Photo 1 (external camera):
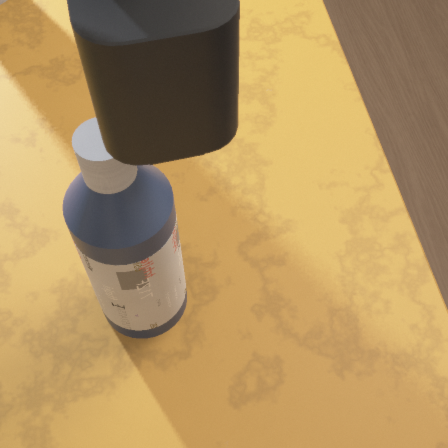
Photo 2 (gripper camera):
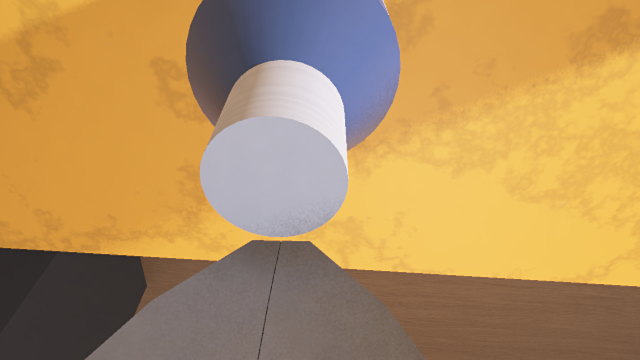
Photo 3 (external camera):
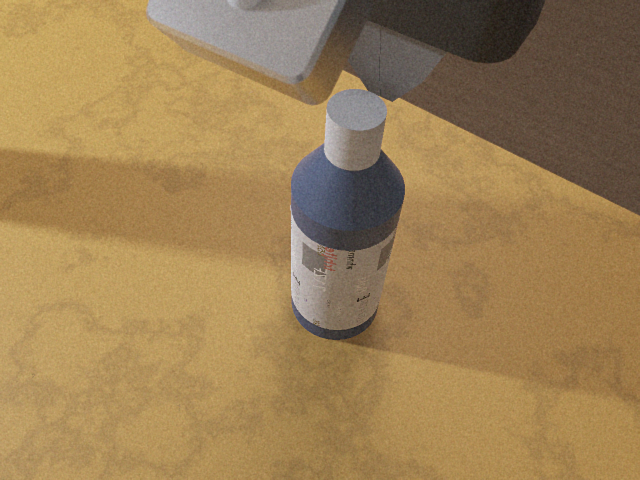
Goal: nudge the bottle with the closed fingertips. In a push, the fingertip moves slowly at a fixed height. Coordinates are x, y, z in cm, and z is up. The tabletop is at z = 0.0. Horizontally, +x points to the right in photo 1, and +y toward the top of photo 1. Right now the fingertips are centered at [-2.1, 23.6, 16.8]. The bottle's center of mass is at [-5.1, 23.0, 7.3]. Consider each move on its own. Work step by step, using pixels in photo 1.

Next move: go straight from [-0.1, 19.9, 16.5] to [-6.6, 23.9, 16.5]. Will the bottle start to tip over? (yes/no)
Center of mass: [130, 247]
Path: [205, 206] to [78, 141]
The push is 16.5 cm up, and the edge of the base is 3.1 cm past the center of mass.
Tipping takes table friction over about 0.2, and most tables have more.
Answer: yes

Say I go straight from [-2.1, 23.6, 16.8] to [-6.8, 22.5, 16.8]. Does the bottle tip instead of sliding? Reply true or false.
Center of mass: [130, 247]
Path: [164, 140] to [68, 159]
The push is 16.8 cm up, and the edge of the base is 3.1 cm past the center of mass.
Tipping takes table friction over about 0.2, and most tables have more.
Answer: true
